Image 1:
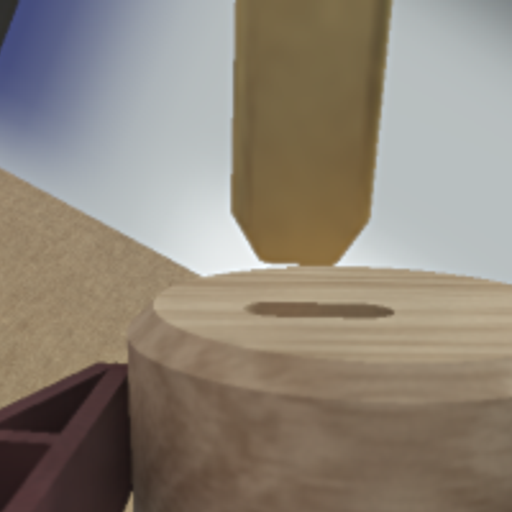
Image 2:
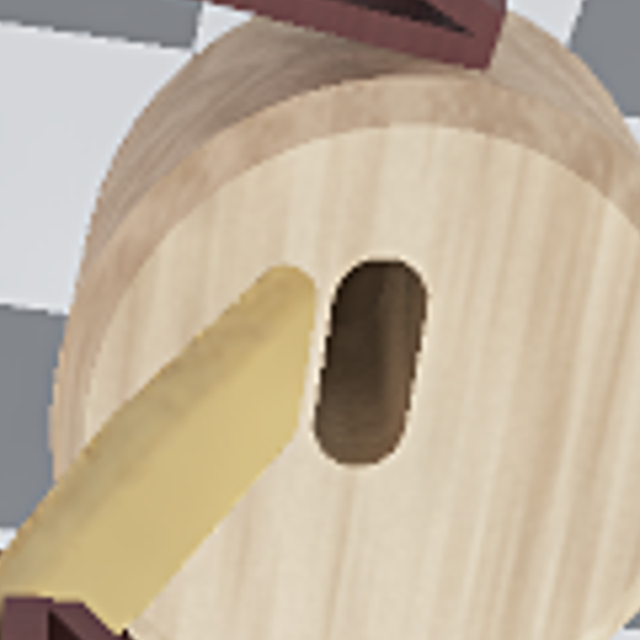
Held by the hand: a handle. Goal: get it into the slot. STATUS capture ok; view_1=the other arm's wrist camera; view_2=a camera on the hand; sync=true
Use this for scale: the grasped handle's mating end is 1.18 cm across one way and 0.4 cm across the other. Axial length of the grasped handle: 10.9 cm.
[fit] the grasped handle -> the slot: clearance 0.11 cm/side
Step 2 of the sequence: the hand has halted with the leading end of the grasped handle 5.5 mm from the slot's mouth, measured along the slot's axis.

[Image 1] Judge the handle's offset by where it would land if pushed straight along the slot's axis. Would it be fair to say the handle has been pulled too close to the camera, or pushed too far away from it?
pulled

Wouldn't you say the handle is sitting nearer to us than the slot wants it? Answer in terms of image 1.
Yes

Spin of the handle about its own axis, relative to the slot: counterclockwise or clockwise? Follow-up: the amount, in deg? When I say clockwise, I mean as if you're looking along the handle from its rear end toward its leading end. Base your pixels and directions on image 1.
0°

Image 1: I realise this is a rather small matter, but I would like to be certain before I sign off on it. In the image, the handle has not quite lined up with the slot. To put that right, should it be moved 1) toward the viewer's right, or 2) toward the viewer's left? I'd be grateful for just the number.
1

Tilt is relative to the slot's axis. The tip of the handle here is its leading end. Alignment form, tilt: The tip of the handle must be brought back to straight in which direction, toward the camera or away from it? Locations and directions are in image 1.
The tip must be brought back 15° toward the camera.

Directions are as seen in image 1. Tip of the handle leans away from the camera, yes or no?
Yes
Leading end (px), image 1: x=298, y=259
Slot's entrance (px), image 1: x=319, y=310
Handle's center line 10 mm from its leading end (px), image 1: x=305, y=142
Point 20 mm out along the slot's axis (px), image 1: x=327, y=72
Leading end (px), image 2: x=292, y=342
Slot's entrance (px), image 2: x=369, y=364
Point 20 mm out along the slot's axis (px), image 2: x=382, y=460
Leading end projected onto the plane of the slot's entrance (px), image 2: x=291, y=319
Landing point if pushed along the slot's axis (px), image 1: x=296, y=323

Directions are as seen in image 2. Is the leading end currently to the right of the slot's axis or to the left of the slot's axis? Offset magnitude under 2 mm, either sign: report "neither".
Left

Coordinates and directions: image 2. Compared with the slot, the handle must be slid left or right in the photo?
Right
